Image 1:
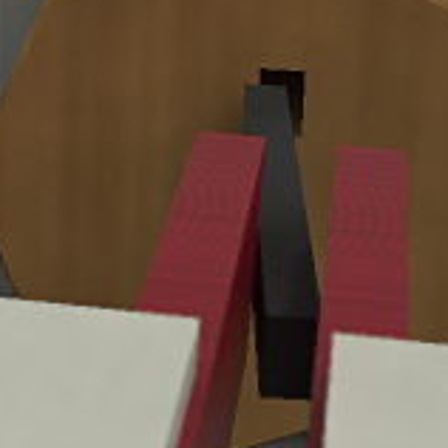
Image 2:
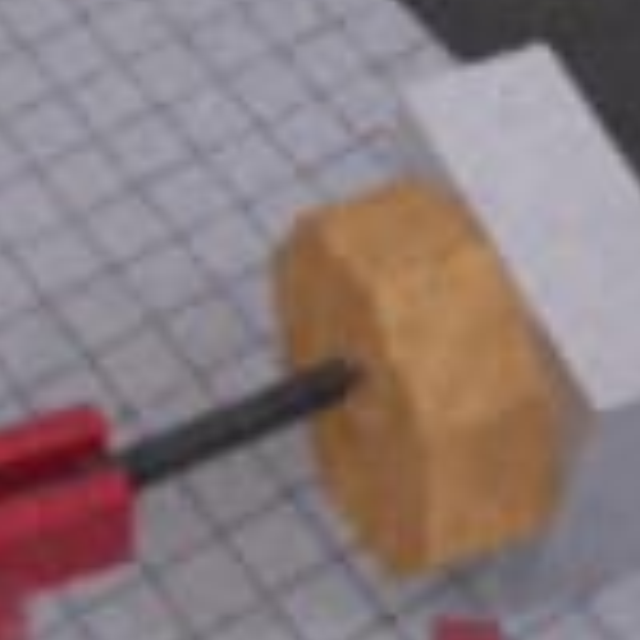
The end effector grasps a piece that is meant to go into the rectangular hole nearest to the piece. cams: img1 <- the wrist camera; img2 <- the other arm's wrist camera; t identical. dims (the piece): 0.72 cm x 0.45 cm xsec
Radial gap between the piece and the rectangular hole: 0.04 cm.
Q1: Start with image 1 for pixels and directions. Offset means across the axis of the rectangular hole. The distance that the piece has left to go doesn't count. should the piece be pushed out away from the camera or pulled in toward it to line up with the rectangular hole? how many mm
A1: pulled in toward the camera, 1.2 mm
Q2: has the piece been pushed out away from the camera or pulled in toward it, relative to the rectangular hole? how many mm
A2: pushed out away from the camera, 1.2 mm
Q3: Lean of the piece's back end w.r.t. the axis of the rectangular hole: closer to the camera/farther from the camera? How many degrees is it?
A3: farther, 0.3°
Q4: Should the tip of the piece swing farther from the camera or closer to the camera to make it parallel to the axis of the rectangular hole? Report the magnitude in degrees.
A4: farther, 0.3°
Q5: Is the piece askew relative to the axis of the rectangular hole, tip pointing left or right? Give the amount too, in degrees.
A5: left, 5.1°
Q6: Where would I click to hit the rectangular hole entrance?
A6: (280, 103)
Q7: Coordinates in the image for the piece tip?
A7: (263, 115)
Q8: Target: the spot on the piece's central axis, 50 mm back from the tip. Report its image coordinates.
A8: (283, 293)
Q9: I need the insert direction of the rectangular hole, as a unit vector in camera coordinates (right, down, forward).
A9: [0.05, -0.26, 0.96]
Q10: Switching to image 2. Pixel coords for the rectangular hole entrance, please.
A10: (360, 379)
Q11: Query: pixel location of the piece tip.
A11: (344, 378)
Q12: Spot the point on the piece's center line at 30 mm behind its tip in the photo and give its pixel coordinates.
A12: (179, 449)
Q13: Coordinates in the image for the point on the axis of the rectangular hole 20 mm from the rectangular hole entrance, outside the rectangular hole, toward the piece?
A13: (247, 417)
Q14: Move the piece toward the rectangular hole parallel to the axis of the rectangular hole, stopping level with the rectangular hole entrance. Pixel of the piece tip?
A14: (355, 374)
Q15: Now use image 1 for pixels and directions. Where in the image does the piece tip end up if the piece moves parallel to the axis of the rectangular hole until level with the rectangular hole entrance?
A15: (264, 110)
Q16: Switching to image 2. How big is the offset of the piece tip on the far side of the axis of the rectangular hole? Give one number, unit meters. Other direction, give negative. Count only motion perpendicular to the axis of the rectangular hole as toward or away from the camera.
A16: 0.0018
